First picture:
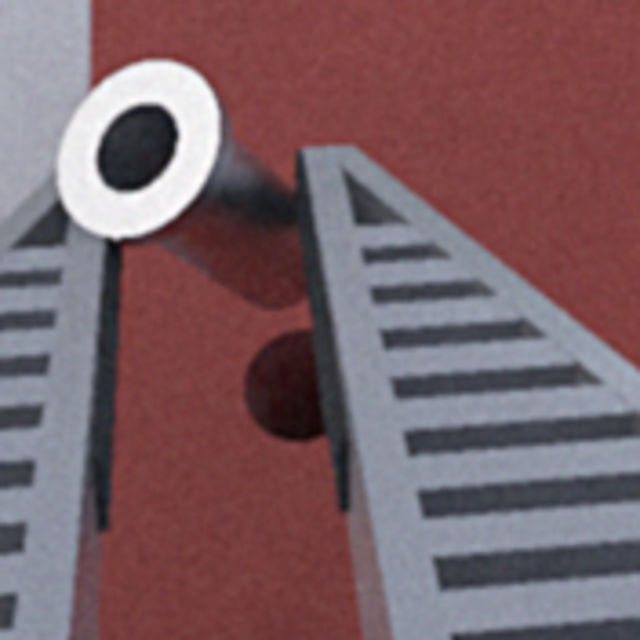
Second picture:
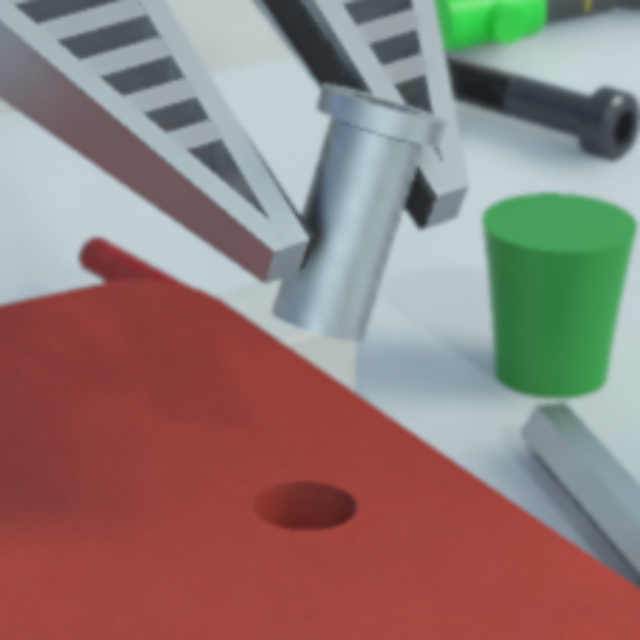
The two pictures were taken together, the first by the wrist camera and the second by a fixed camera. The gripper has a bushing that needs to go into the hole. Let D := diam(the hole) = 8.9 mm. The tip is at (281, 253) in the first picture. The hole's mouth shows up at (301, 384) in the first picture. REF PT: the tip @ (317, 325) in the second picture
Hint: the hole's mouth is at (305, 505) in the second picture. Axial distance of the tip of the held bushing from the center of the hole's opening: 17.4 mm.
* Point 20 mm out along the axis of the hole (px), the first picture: (271, 261)
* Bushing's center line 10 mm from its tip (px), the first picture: (210, 201)
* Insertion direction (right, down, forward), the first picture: [0.08, 0.64, 0.77]
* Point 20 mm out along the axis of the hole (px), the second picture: (311, 287)
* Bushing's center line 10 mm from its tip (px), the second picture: (353, 209)
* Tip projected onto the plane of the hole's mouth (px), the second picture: (311, 516)
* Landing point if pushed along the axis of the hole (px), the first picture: (305, 360)
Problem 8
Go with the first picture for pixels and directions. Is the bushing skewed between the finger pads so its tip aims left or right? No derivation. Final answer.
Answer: Right
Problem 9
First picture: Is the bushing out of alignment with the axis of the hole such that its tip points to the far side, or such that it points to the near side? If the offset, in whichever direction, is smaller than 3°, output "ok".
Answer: ok
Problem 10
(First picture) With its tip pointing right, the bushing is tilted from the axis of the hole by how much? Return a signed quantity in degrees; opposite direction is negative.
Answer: 21
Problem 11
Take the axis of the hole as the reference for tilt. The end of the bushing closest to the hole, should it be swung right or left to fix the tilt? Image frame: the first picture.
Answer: It should be swung left.
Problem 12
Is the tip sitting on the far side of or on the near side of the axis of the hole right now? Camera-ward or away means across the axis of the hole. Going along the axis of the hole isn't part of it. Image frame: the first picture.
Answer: Far side
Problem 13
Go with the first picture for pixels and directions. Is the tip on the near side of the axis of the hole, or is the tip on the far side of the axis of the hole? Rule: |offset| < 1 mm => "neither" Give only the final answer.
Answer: Far side
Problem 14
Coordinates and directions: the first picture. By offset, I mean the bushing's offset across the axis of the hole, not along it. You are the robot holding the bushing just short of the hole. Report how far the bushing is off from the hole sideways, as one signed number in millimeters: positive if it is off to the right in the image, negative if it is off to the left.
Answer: +0.7 mm
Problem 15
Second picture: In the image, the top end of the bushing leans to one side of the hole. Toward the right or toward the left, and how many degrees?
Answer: Toward the right, 15°
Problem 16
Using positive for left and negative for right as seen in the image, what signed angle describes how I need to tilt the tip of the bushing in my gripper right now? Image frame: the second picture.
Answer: -15°
